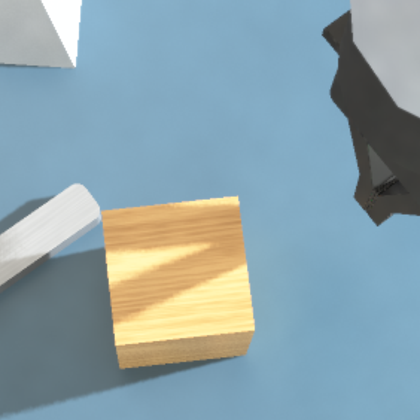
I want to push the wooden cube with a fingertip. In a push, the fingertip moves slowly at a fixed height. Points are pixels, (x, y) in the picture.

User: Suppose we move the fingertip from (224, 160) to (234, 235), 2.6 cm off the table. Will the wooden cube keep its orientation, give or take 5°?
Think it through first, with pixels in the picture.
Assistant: In the picture, it goes mostly down.
The center of mass is at (176, 285).
The push's line passes right of the center of mass.
Pushing down, right of the center of mass, turns it clockwise.
Answer: No
